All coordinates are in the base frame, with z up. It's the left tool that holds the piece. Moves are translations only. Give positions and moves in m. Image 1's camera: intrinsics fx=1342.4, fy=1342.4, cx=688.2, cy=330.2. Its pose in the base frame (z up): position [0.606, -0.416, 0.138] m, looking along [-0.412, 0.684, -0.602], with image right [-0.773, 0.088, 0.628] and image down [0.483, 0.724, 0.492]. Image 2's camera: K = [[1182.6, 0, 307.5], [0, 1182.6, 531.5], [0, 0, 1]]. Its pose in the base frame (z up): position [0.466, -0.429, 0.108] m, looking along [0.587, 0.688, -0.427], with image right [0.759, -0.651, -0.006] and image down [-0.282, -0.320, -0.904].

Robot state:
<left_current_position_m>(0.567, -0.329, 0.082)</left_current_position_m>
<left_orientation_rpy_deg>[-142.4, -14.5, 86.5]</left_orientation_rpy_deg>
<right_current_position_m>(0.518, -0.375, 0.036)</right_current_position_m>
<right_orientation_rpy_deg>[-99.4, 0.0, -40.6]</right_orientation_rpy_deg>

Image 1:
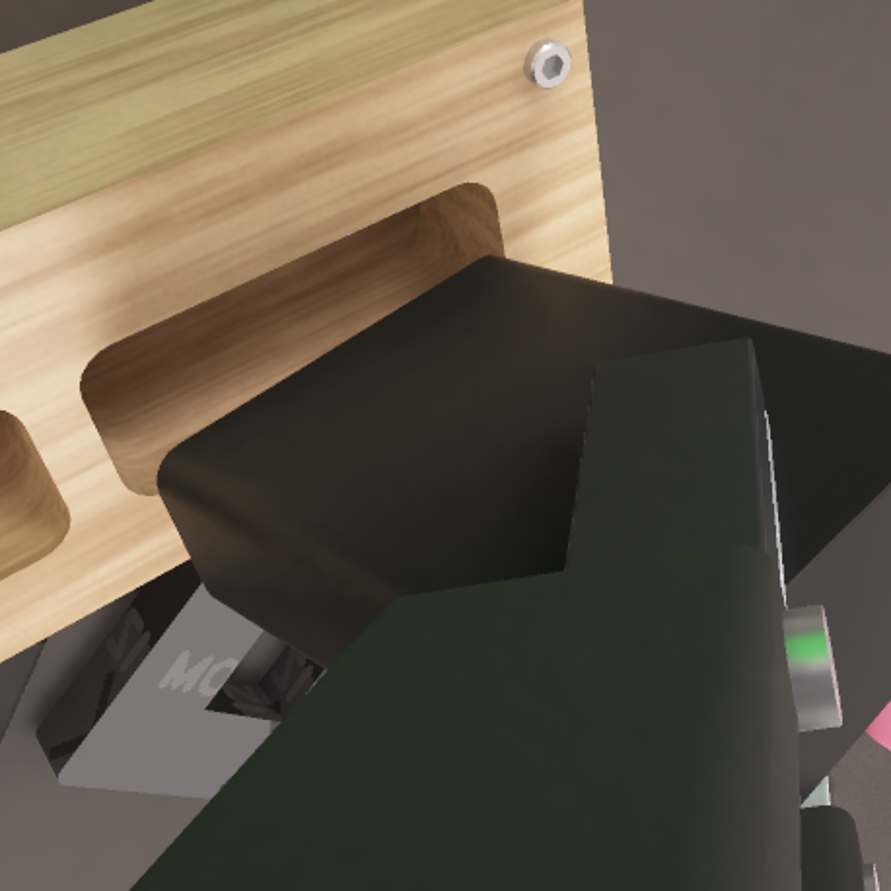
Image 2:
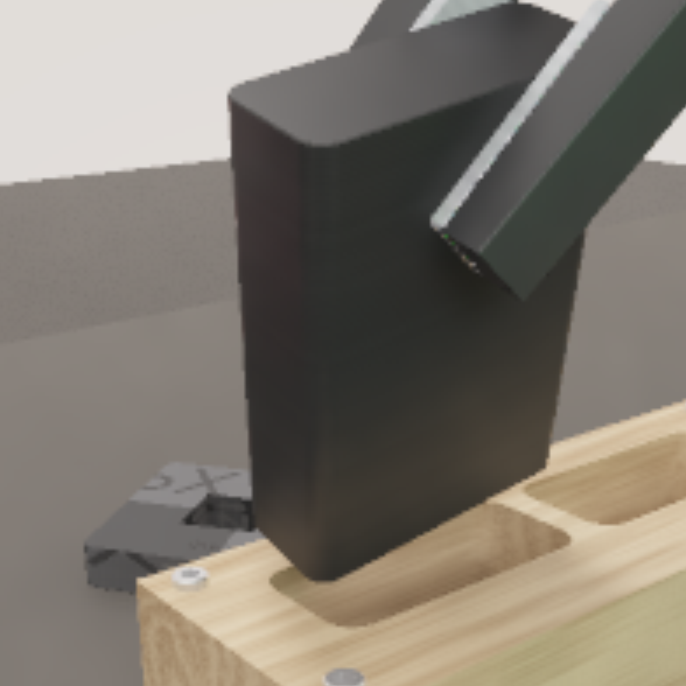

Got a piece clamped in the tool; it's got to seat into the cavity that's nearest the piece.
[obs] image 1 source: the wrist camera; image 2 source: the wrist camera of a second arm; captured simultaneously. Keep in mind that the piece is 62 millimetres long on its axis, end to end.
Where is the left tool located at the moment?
(0.567, -0.329, 0.082)
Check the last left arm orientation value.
[-142.4, -14.5, 86.5]
